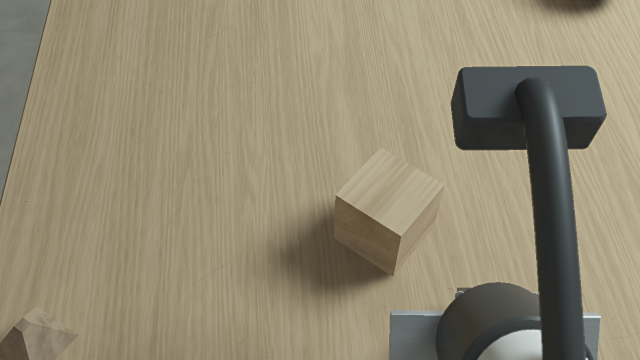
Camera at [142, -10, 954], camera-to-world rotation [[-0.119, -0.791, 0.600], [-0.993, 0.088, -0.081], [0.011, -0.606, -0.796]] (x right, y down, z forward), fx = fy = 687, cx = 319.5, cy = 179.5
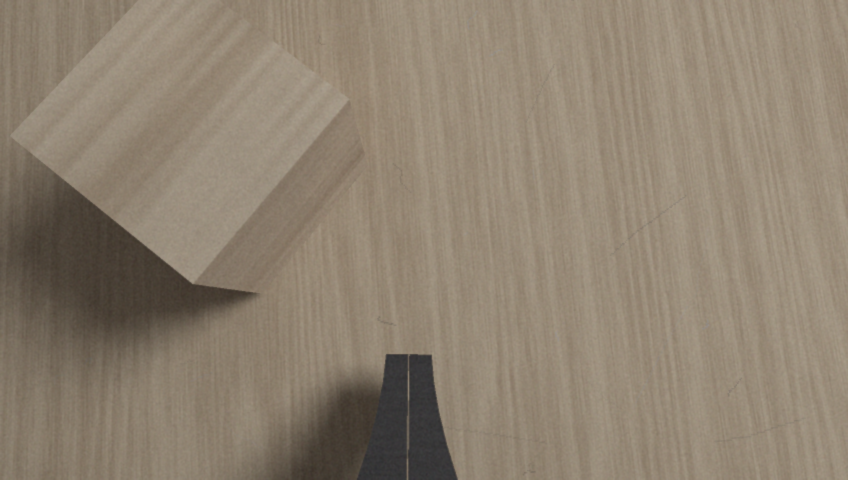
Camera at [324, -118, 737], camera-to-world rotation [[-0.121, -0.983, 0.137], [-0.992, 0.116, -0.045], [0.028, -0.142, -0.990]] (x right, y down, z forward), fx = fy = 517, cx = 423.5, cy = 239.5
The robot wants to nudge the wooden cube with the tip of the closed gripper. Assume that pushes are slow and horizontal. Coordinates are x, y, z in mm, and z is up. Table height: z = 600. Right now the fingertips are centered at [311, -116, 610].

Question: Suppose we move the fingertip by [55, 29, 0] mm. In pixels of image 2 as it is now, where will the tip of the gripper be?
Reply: [270, 161]

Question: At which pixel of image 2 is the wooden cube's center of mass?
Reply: [224, 153]

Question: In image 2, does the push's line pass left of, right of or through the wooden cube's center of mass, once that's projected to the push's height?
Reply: Right of it

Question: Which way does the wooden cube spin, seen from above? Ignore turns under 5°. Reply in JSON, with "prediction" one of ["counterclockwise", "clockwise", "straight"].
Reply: {"prediction": "counterclockwise"}

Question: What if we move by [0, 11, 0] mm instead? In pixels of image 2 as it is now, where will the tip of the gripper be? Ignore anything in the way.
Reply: [364, 375]
